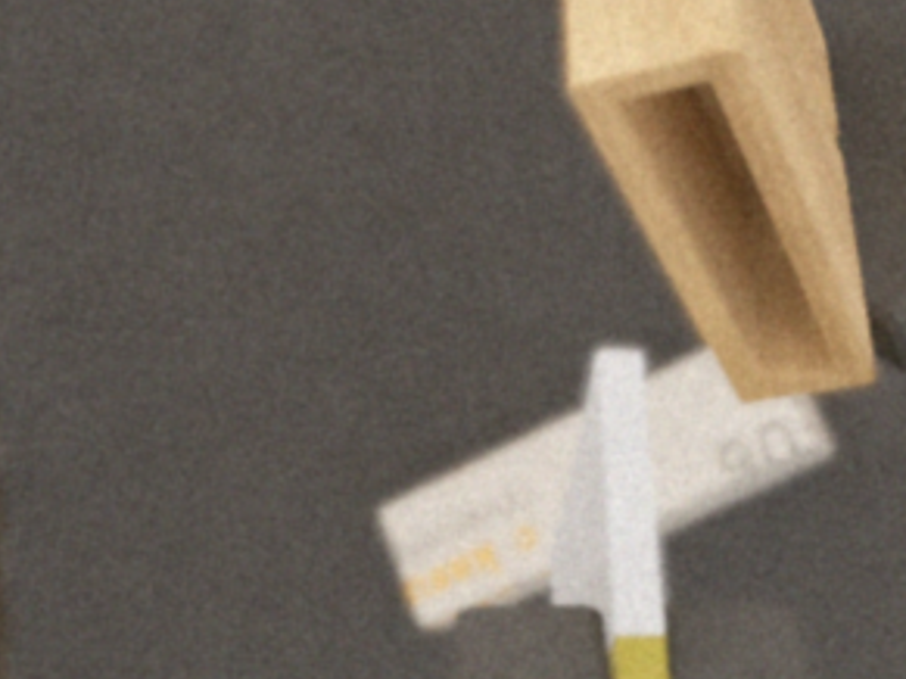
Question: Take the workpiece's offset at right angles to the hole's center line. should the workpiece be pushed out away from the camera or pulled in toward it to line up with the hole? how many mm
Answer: pulled in toward the camera, 16 mm
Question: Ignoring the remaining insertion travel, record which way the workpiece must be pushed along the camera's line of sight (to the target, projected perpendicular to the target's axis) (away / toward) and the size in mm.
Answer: Toward, 16 mm
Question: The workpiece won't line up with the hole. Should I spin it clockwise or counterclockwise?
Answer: Spin it 24° counterclockwise.
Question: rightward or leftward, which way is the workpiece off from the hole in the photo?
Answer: leftward
